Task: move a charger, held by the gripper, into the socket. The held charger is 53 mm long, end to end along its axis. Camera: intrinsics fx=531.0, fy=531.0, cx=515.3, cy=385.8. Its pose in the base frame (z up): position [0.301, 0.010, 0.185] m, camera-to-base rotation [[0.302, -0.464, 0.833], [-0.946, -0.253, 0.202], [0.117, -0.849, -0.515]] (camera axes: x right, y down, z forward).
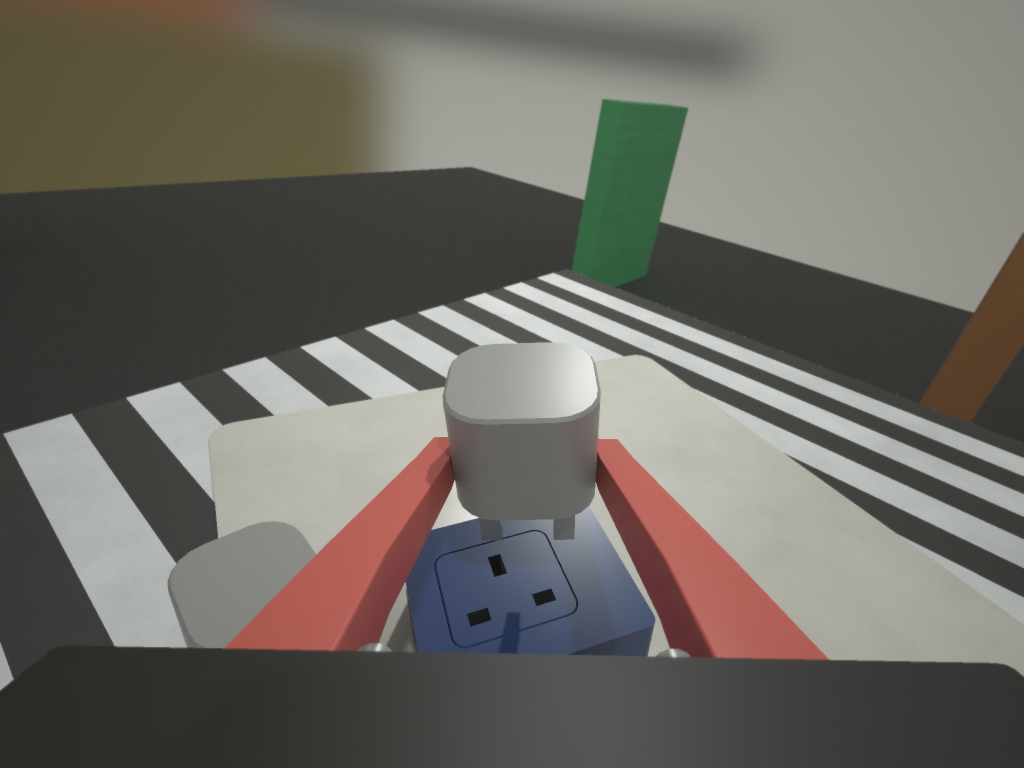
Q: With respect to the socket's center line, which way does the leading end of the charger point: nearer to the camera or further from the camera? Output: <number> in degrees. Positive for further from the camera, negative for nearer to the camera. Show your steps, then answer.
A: If it were straight, the charger would be seen about 43° from end-on
It's seen about 41° from end-on
Its back end leans 43 - 41 = 2° nearer to the camera, so its leading end points further from the camera
=> +2
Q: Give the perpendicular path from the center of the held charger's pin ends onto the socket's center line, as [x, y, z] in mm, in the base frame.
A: [-10.3, 5.6, -1.5]
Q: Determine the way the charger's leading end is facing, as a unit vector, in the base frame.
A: [0.12, -0.13, -0.98]
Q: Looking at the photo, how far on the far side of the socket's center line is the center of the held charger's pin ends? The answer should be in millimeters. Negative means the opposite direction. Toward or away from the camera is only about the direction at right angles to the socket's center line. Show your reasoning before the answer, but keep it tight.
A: Leading end at [528, 512], socket at [503, 582]
Gap along the axis ≈ 25.2 mm
Pushed straight in, it lands at [528, 562]
Its miss has a component of 19.5 px further from the camera
Scale that way ≈ 2.47 px/mm
Offset = 19.5 / 2.47 = 7.9 mm
=> +7.9
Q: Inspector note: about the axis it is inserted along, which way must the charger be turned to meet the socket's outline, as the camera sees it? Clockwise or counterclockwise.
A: counterclockwise
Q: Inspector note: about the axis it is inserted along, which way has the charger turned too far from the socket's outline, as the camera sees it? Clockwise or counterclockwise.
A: clockwise
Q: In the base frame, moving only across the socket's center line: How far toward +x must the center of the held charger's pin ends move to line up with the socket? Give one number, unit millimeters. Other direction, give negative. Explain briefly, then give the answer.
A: Move to the right ≈ -8.8 mm, along [0.32, -0.94, 0.14]
Move further from the camera ≈ -7.9 mm, along [0.94, 0.33, 0.04]
x: -8.8 × 0.32 + -7.9 × 0.94 = -10.2 mm
=> -10.2
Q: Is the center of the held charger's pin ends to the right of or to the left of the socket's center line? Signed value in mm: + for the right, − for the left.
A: +8.8
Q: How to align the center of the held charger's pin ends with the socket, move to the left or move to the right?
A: Left
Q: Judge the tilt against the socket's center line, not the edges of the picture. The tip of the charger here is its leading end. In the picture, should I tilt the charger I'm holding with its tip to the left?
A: Yes
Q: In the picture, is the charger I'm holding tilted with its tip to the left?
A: No
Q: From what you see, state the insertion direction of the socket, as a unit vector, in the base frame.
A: [0.08, -0.12, -0.99]
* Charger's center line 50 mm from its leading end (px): [521, 386]
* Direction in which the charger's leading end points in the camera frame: [0.05, 0.81, 0.58]
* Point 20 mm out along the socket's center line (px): [501, 543]
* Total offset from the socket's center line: 11.8 mm
